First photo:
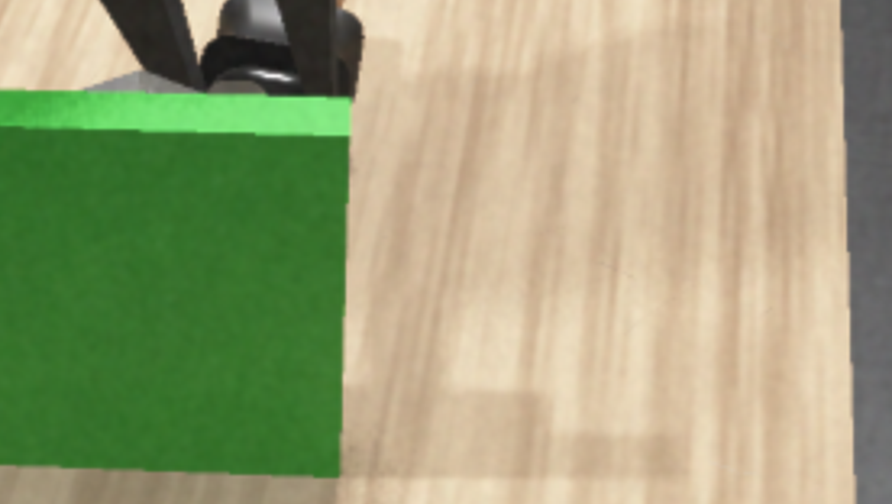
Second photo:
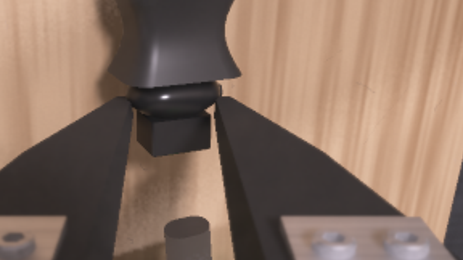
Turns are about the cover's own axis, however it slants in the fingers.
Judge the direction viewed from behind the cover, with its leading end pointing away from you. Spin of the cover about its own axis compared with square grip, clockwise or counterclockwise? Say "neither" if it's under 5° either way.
counterclockwise

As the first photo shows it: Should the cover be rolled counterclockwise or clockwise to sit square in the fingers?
counterclockwise

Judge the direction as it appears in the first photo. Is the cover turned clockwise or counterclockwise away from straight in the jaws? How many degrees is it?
clockwise, 22°

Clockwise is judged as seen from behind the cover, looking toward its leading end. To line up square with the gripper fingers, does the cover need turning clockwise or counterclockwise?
clockwise
